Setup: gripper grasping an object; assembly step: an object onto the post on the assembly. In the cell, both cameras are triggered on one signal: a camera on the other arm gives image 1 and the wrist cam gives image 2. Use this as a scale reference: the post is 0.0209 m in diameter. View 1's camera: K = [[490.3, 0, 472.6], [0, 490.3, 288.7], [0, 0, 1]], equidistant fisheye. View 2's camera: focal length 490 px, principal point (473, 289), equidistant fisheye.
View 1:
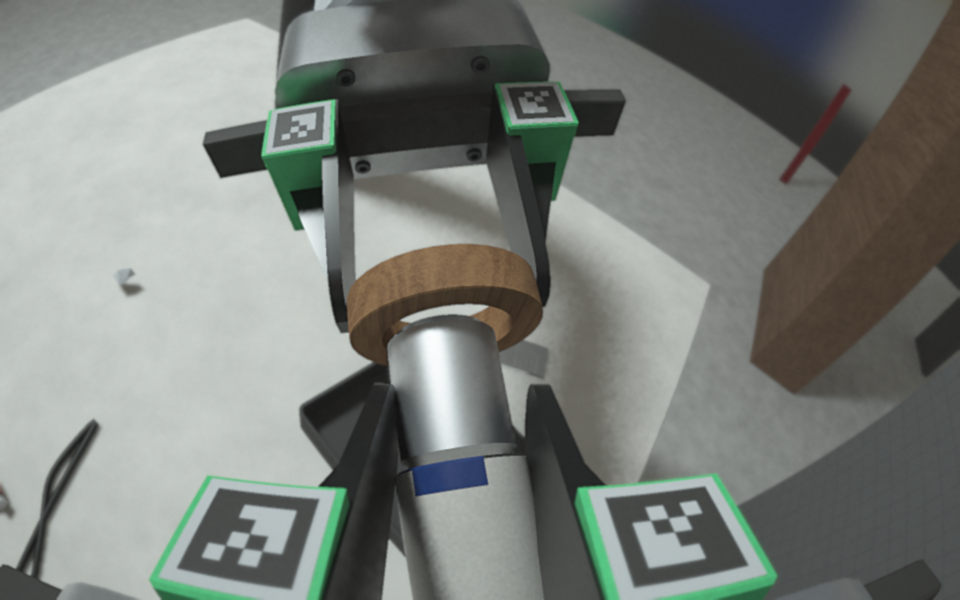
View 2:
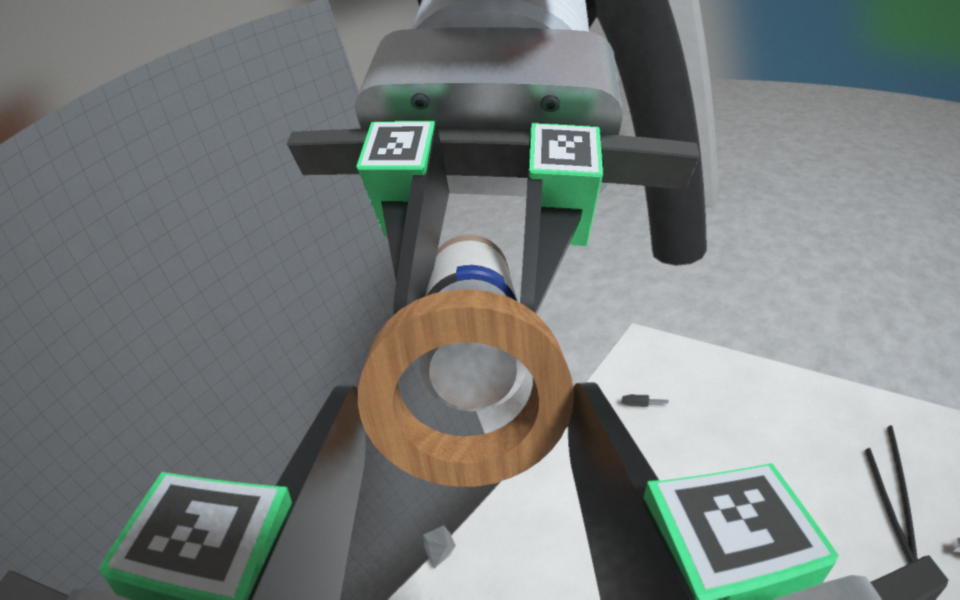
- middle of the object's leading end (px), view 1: (447, 334)
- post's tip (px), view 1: (440, 333)
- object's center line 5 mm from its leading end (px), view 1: (444, 312)
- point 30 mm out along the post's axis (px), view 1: (422, 209)
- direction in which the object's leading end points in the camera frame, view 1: [0.17, 0.88, -0.45]
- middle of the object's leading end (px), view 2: (465, 382)
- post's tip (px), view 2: (473, 372)
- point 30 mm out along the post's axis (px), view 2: (477, 478)
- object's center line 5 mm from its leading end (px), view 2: (465, 396)
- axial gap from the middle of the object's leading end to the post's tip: 0.3 mm
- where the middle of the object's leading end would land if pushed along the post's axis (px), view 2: (465, 382)
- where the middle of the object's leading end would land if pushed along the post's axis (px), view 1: (448, 336)

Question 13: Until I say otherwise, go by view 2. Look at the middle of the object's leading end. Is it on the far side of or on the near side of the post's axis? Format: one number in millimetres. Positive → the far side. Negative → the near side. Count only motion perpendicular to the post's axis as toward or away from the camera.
2.1

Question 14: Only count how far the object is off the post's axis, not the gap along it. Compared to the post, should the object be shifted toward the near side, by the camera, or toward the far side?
Toward the near side, 2.1 mm.

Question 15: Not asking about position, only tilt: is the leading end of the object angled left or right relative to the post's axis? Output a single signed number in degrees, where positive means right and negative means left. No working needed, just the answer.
0

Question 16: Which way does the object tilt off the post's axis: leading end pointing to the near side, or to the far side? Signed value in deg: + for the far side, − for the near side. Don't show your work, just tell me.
0

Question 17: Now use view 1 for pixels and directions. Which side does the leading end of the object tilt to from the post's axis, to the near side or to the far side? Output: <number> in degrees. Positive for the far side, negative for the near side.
0
